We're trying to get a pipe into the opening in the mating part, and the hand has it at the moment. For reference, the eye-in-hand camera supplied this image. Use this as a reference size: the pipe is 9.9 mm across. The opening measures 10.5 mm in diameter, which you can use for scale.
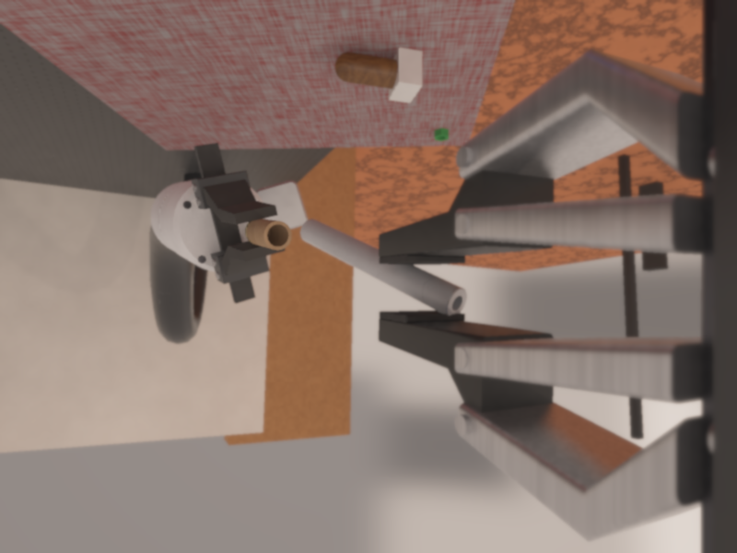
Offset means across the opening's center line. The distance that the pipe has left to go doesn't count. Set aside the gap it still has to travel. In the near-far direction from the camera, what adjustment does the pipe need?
Move it nearer the camera.

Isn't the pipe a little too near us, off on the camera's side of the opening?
No

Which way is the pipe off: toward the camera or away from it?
Away from the camera, 1.6 mm.

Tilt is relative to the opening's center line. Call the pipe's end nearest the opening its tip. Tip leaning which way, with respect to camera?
Toward the camera.

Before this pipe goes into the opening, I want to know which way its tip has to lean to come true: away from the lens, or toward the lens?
Away from the lens

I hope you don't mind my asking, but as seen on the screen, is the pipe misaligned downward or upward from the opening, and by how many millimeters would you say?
Upward, 4.6 mm

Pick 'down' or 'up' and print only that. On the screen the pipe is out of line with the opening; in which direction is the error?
up

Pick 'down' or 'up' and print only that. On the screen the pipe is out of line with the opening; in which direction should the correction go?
down

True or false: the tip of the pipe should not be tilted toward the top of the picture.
True
